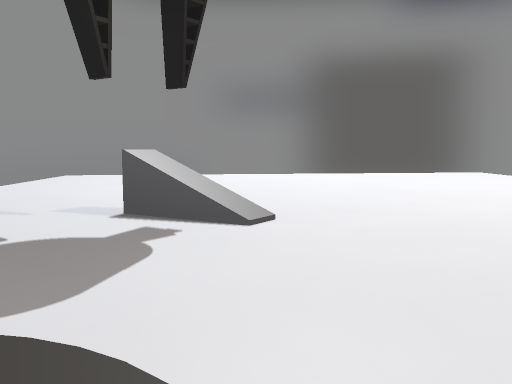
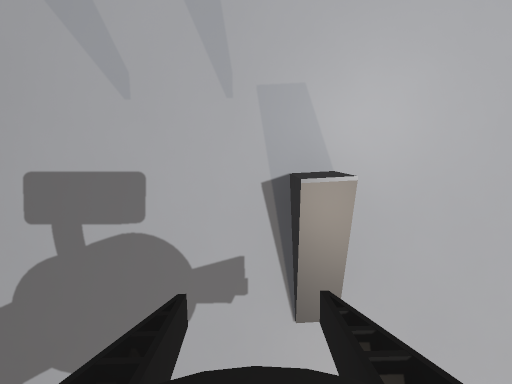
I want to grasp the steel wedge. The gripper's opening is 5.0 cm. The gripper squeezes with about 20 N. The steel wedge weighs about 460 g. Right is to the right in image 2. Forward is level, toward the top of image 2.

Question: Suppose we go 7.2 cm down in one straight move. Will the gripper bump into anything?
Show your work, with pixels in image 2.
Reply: Path of the gripper's tip: (253, 308) to (252, 248)
Height above the table: 7.6 cm to 0.5 cm
After 5.1 cm, a finger hits the steel wedge at (298, 248).
Answer: Yes.
